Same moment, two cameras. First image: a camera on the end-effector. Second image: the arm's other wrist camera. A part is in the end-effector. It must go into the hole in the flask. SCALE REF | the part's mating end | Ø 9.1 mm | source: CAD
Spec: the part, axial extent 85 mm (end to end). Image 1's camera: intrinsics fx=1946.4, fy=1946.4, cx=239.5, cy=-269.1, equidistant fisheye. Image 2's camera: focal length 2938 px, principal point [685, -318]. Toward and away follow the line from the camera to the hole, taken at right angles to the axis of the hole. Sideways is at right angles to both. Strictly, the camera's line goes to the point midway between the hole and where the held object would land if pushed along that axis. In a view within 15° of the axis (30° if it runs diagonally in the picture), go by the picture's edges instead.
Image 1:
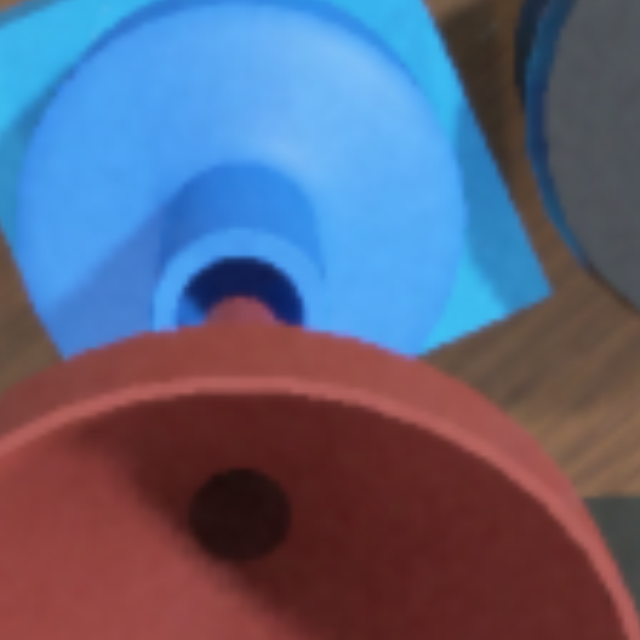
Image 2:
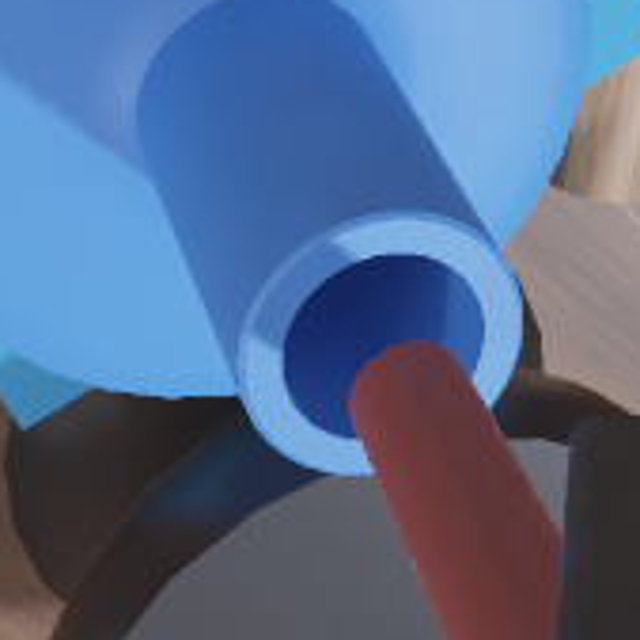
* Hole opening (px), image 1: [240, 317]
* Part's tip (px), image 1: [240, 333]
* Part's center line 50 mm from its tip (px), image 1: [240, 527]
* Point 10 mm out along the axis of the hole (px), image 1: [240, 346]
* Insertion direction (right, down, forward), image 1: [0.00, 0.02, 1.00]
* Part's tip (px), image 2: [408, 395]
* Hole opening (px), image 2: [384, 347]
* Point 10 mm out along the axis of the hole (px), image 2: [428, 434]
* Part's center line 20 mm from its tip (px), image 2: [506, 589]
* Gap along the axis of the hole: 5.7 mm
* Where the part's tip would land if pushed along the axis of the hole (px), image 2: [384, 347]
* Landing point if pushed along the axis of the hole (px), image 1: [240, 317]
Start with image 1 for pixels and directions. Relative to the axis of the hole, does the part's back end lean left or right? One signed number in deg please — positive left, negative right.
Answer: 0
